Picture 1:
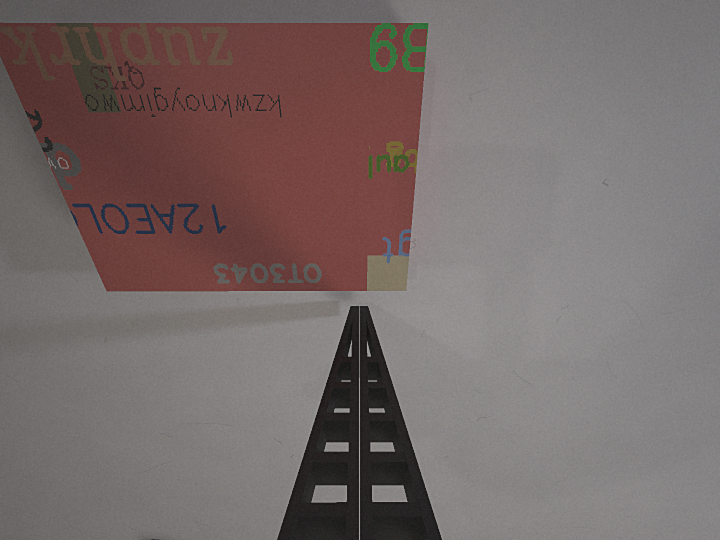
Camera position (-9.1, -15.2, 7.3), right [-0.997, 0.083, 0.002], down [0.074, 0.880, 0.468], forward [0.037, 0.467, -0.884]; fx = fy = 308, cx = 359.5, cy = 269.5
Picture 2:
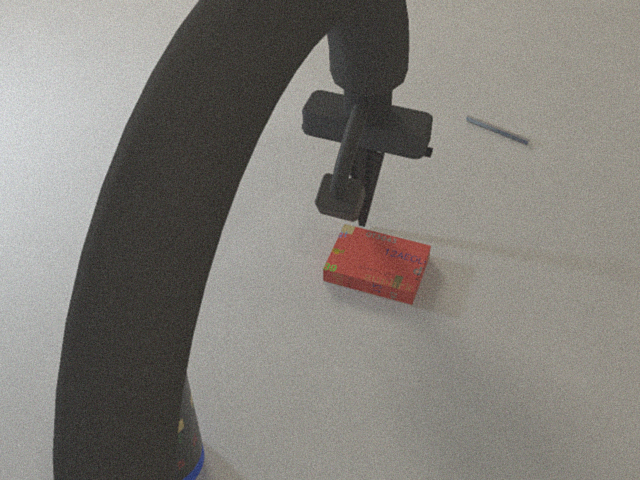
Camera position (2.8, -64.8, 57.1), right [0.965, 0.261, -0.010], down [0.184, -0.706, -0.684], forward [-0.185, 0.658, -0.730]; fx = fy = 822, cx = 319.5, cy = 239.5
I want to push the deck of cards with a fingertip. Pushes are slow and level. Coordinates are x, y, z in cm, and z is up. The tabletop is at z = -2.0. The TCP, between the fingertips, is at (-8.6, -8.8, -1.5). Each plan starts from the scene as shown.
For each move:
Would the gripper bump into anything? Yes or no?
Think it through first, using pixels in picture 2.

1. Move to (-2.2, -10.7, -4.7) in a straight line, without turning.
Path of the gripper's tip: (362, 224) to (419, 271)
Height above the table: 0.5 cm to -2.7 cm
After 1.2 cm, a finger hits the table at (369, 228).
Answer: Yes

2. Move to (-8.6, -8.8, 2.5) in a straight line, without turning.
Path of the gripper's tip: (362, 224) to (363, 194)
Height above the table: 0.5 cm to 4.5 cm
Nothing is in the way.
Answer: No
